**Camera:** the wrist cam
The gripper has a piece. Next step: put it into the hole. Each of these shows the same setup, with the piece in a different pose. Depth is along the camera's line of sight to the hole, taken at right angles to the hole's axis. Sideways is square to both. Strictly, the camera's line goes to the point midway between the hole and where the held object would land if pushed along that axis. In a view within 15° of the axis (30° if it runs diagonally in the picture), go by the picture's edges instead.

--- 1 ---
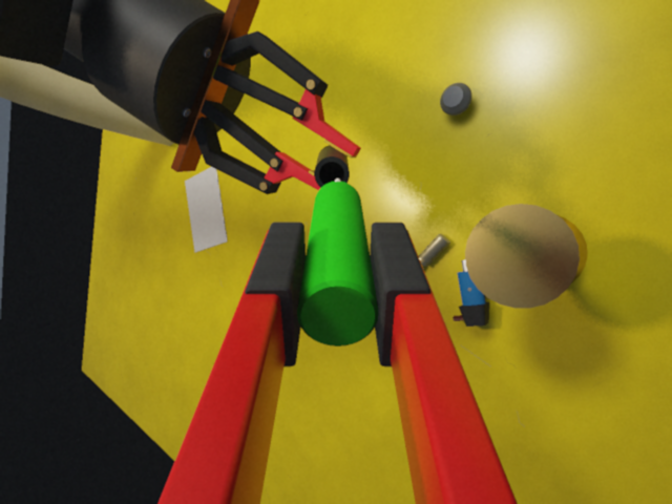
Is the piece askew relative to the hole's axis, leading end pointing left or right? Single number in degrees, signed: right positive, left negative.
0
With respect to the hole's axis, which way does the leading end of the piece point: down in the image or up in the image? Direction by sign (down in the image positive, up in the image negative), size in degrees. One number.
-3
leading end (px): (337, 180)
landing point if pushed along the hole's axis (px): (337, 179)

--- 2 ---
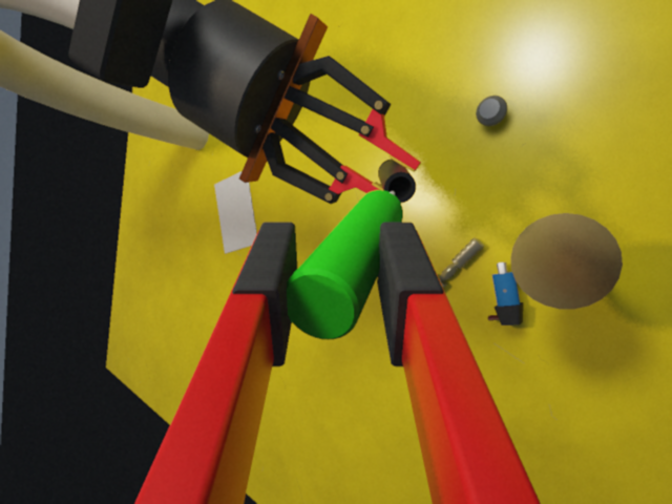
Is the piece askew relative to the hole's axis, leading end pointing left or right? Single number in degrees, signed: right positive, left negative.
14
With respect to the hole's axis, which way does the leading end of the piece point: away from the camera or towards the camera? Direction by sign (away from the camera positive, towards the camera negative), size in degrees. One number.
10
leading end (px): (392, 193)
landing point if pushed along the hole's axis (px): (387, 182)

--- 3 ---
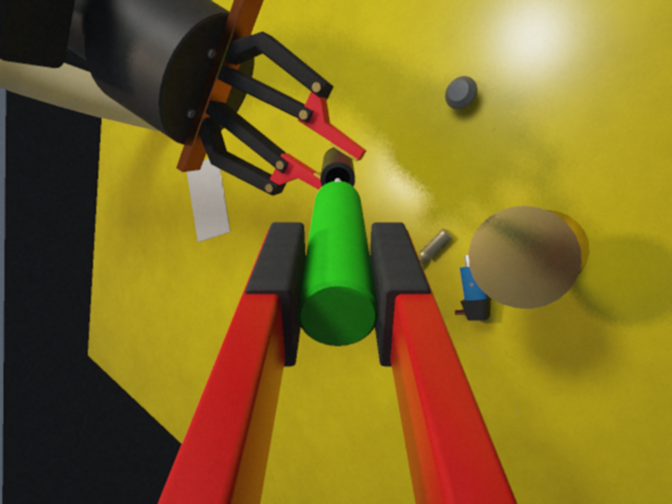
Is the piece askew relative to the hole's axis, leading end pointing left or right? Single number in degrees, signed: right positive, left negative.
0
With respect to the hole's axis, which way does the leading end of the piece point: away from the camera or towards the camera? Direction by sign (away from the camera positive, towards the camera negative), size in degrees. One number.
0
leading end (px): (337, 180)
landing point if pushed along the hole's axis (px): (337, 179)

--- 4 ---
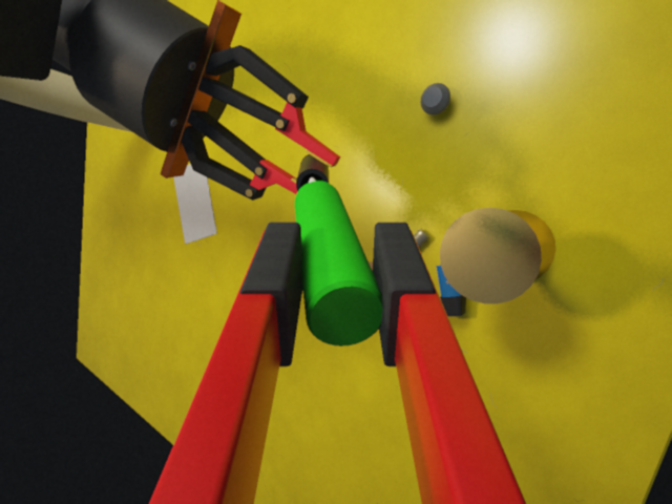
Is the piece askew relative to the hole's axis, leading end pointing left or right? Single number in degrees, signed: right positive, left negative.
-6
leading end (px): (312, 180)
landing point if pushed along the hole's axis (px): (312, 172)

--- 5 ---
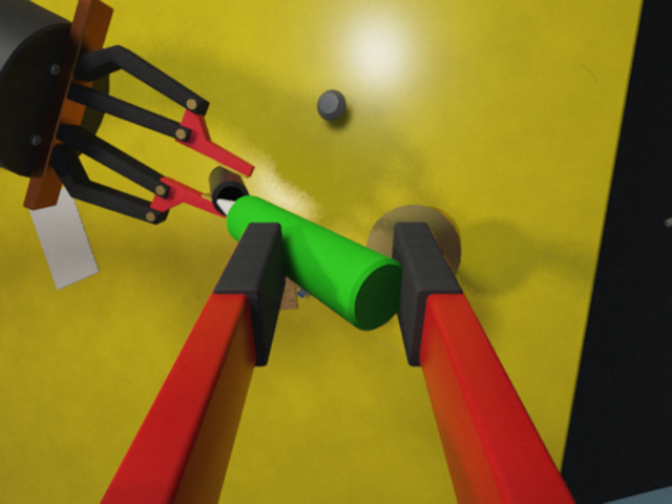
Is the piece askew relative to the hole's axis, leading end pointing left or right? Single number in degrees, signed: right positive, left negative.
-17
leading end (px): (219, 201)
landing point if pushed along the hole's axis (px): (219, 200)

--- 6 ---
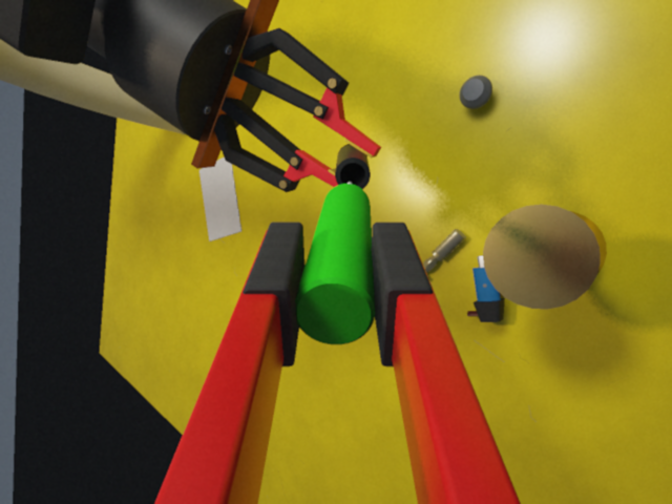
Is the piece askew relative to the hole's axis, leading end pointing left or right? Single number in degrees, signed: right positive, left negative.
2
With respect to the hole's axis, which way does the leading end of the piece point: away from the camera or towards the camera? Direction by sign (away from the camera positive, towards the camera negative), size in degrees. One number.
1
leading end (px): (349, 184)
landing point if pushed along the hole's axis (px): (349, 182)
